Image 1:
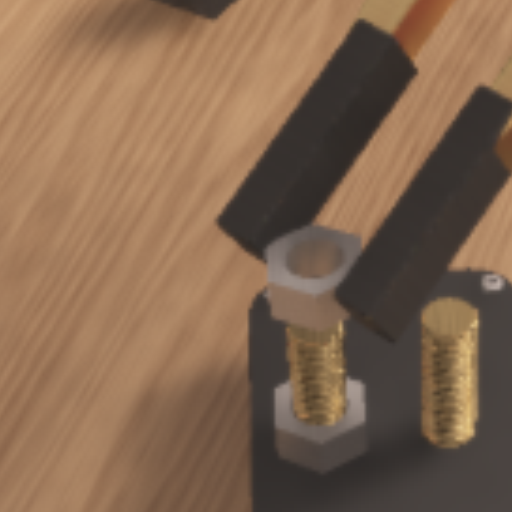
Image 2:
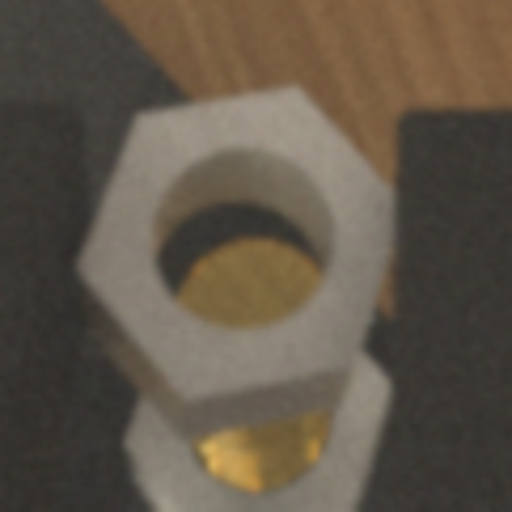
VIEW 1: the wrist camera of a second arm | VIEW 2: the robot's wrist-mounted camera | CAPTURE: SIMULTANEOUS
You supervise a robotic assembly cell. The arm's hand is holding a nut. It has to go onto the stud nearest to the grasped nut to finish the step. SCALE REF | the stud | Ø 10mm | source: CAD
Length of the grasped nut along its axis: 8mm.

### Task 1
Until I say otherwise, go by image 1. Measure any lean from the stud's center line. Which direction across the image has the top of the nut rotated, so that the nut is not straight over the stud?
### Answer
Left
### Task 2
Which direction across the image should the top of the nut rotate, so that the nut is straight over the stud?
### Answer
Right
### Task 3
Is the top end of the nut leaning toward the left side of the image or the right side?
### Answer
Left side
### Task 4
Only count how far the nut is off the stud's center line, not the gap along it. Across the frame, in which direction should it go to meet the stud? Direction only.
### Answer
left
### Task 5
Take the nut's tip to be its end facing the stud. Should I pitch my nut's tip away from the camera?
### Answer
Yes.
